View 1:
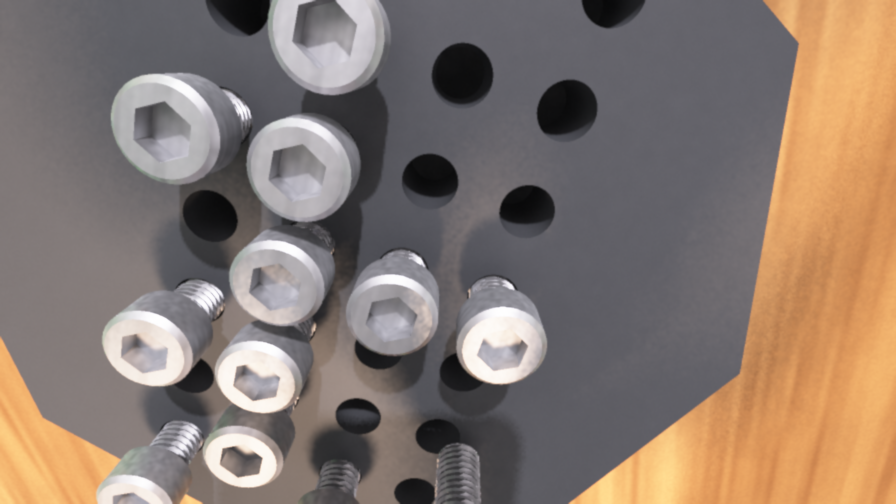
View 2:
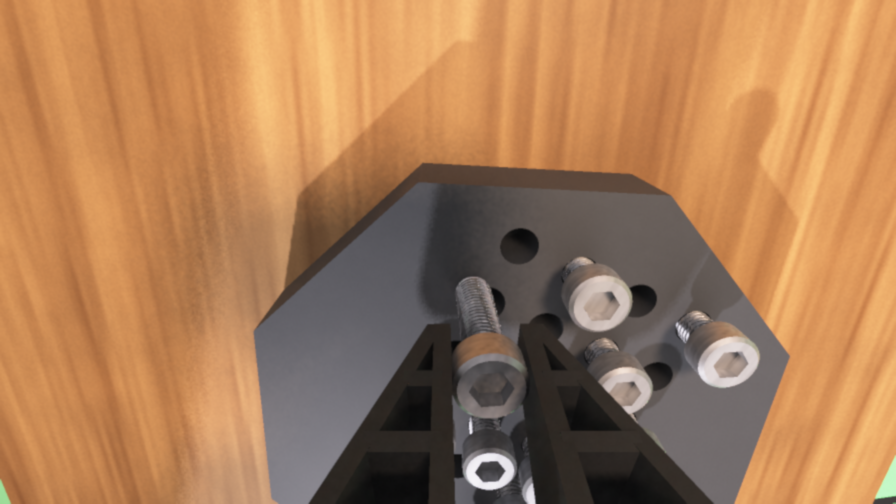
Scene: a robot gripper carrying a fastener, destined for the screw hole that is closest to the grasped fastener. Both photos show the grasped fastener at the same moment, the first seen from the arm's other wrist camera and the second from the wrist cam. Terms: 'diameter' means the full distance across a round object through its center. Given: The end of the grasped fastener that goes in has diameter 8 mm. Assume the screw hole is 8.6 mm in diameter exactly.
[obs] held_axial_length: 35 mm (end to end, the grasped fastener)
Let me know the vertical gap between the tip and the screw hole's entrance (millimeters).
1.7 mm

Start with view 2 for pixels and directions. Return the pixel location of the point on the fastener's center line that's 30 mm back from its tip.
[488, 371]

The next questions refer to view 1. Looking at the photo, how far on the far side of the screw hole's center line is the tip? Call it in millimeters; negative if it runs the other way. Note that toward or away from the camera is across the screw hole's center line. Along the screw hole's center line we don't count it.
3.4

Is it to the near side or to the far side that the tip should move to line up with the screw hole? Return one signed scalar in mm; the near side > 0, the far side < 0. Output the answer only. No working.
3.4

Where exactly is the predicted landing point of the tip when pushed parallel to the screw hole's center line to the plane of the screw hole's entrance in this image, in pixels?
[458, 450]

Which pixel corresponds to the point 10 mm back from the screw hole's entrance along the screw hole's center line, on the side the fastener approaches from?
[436, 480]

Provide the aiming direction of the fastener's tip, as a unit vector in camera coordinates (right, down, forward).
[0.04, -0.38, 0.92]

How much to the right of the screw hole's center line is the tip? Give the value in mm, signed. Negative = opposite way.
3.9

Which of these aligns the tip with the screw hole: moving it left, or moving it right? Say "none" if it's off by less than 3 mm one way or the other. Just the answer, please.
left

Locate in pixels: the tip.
[458, 457]

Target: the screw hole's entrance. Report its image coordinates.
[437, 436]

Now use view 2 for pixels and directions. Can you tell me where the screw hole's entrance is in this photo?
[486, 303]

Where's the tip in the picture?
[472, 291]

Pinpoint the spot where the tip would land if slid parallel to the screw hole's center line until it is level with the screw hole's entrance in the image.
[472, 288]

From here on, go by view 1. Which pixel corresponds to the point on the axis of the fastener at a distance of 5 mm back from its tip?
[458, 479]

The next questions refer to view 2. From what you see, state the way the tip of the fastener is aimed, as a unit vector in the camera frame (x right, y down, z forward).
[-0.02, -0.37, 0.93]

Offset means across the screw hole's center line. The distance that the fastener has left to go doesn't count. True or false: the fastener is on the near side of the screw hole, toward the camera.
True

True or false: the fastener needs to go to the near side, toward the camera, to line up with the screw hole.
False
